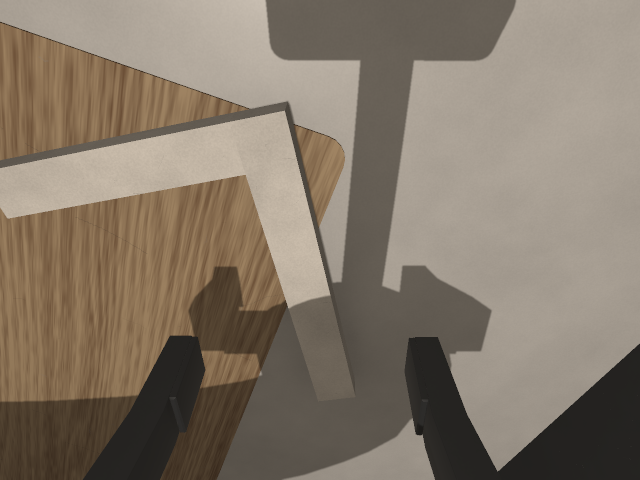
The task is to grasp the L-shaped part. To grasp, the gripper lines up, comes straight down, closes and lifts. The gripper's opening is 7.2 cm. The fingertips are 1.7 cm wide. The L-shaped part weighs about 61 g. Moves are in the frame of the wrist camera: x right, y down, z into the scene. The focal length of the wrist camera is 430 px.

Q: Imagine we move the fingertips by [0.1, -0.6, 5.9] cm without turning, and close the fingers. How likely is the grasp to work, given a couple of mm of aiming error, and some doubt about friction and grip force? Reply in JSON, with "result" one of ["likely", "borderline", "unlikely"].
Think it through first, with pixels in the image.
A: Open fingertips: [237, 308] and [384, 309]
Their height above the table: 0.6 cm
Way in: clear.
The fingers overlap it by 0.7 cm from their tips.
Width at the pads: 2.3 cm
Once gripped, the pads press on it head-on.
Weight: about 61 g
Center of mass: [238, 239], 5.2 cm horizontally from the middle of where it's gripped
The pads can hold that.
Answer: {"result": "likely"}

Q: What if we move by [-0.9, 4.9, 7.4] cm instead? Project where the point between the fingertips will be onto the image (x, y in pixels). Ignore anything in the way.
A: [291, 410]

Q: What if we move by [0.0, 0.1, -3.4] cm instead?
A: [298, 389]

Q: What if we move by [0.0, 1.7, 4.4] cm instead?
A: [307, 364]
